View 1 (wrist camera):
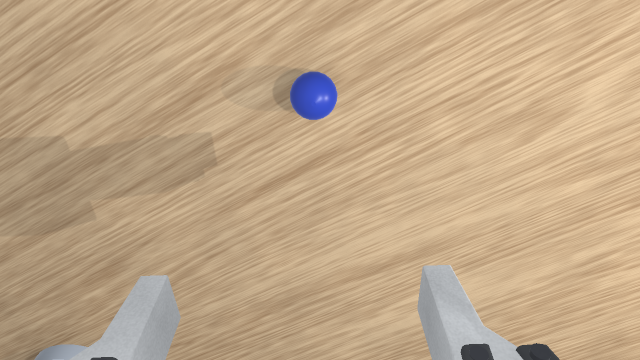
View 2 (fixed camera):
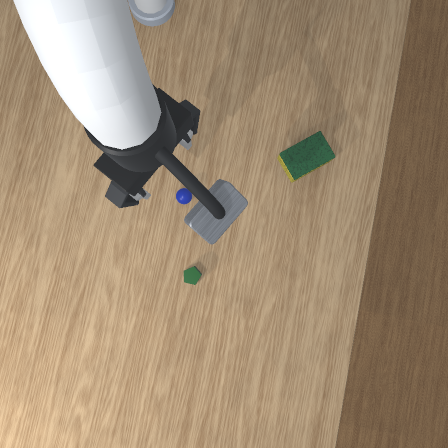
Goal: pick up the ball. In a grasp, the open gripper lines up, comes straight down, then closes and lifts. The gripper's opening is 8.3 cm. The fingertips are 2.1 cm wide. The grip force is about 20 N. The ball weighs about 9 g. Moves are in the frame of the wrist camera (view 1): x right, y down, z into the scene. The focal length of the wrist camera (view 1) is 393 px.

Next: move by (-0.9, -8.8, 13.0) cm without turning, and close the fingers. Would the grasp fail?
No.

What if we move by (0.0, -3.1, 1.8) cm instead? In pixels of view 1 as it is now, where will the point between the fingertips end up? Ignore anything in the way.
(299, 199)

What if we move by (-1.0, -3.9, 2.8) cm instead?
(277, 177)

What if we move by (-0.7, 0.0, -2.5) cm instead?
(268, 318)

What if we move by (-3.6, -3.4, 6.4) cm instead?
(232, 188)
